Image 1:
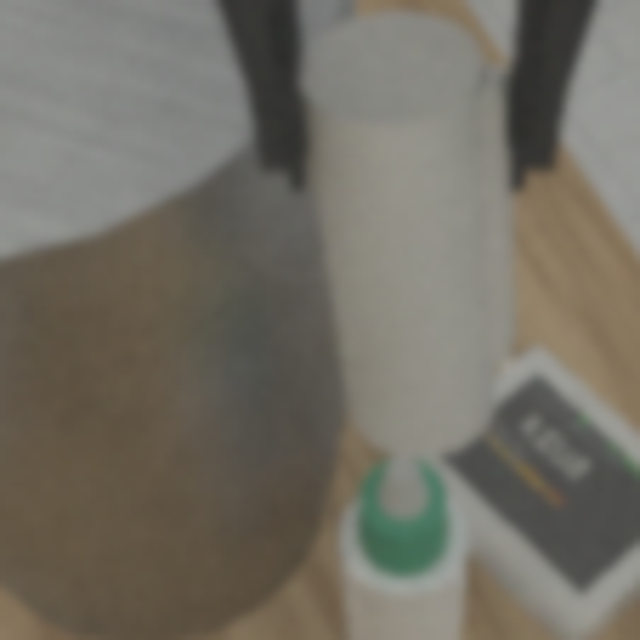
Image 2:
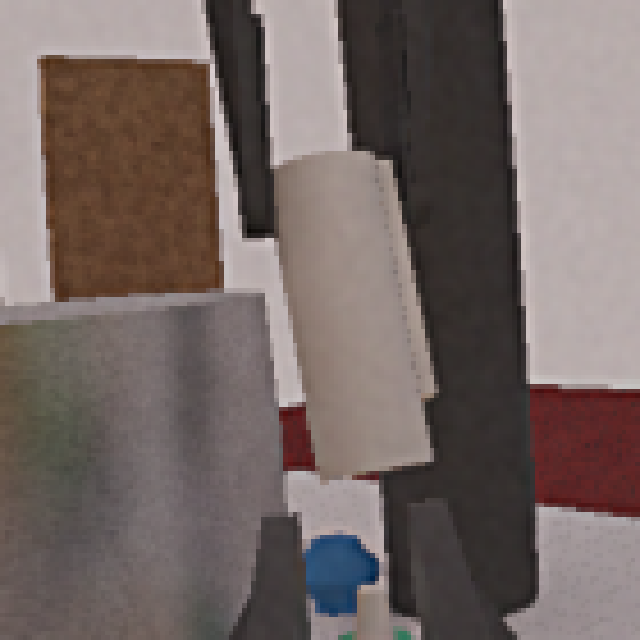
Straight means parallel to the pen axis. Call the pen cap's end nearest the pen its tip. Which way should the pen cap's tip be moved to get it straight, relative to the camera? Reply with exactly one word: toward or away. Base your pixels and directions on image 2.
away

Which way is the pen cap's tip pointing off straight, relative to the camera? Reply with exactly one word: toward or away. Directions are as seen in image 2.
toward

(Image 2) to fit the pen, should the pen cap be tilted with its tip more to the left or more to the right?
left

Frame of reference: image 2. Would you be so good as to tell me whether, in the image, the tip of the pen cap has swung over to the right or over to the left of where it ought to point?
It has swung 7° over to the right.

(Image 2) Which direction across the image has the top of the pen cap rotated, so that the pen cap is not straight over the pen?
Left

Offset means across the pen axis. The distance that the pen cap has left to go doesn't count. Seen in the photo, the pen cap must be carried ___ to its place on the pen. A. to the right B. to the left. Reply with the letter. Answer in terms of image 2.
B
